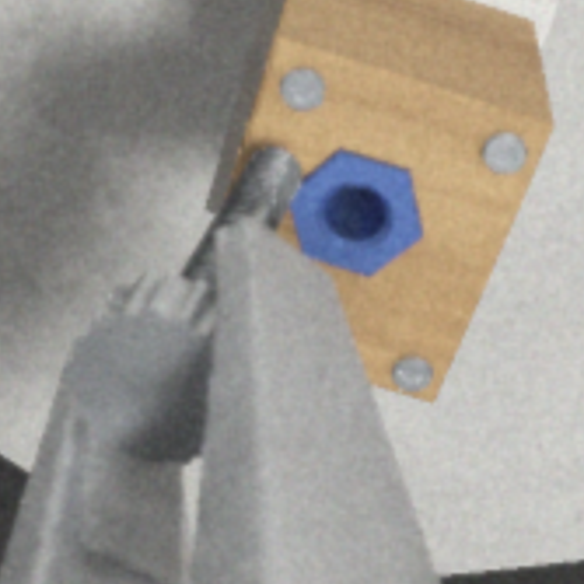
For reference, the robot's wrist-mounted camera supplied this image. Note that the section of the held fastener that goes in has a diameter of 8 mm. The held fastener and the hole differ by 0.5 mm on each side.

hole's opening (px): [355, 217]
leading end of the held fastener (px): [275, 170]
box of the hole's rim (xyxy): [323, 189, 386, 245]
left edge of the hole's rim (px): [324, 212]
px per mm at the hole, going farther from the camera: 6.2
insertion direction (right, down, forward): [0.16, -0.53, 0.83]
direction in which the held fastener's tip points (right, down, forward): [0.28, -0.48, 0.83]
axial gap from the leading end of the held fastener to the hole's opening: 0.0021 m
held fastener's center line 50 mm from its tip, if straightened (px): [227, 380]
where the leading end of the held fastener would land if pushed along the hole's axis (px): [277, 164]
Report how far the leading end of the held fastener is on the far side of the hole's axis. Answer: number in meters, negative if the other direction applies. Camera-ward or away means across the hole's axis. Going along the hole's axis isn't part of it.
-0.0063
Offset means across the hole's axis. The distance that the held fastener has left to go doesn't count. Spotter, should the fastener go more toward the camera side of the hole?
No
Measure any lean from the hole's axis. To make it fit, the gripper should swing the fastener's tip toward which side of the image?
Left
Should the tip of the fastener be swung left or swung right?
It should be swung left.
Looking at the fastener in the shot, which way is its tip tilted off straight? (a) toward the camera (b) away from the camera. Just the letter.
b
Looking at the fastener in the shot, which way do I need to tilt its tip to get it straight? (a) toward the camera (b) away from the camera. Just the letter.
a
